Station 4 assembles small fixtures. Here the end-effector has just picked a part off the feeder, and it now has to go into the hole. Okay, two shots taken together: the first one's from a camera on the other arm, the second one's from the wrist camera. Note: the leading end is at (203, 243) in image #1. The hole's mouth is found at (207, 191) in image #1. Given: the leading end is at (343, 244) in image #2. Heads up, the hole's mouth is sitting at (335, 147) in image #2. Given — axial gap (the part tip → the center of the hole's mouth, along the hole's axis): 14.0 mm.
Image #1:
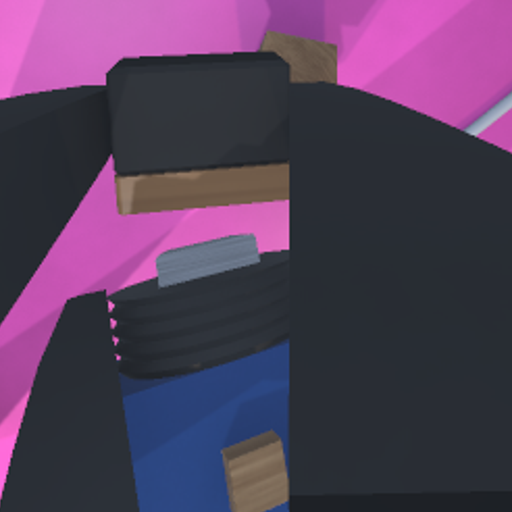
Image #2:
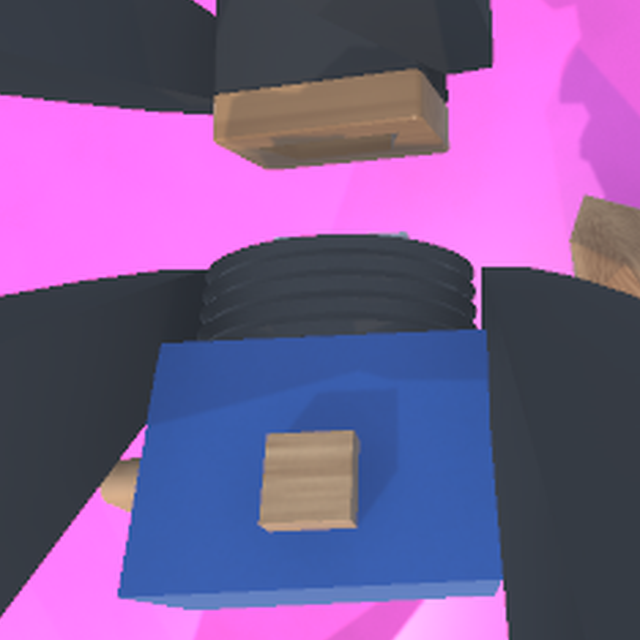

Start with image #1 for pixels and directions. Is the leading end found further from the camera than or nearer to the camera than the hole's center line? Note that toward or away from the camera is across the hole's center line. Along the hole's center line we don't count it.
Further
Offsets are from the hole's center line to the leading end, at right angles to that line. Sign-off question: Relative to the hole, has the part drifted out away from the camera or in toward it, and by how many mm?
Out away from the camera, 6 mm
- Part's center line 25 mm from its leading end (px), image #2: (337, 394)
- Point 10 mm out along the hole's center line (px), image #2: (335, 211)
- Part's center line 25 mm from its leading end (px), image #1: (222, 364)
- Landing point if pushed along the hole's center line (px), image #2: (342, 160)
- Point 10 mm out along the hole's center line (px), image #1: (209, 238)
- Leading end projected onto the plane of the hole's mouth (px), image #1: (199, 181)
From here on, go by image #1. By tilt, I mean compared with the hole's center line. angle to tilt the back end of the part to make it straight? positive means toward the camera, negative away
-19.7°
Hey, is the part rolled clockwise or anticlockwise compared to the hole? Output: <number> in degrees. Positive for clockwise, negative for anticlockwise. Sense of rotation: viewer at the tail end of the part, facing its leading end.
14.0
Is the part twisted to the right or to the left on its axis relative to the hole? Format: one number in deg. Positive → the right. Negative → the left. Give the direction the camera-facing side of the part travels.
14.0
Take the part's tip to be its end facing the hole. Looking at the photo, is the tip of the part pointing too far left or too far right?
It's pointing too far left.
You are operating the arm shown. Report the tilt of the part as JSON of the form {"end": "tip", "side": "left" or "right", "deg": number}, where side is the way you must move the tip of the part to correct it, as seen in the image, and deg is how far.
{"end": "tip", "side": "right", "deg": 5.7}
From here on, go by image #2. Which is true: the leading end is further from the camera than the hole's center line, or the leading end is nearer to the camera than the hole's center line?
Further
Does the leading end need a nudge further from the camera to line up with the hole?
No
